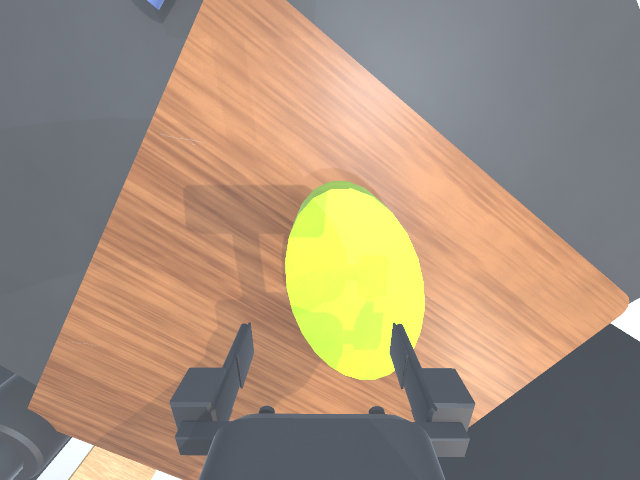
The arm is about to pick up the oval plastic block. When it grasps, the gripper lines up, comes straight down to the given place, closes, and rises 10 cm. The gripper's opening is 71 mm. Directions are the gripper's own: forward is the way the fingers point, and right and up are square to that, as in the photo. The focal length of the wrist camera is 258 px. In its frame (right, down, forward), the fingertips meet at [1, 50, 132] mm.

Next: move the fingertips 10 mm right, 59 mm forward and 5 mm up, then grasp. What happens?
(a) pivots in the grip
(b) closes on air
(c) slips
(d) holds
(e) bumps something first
e
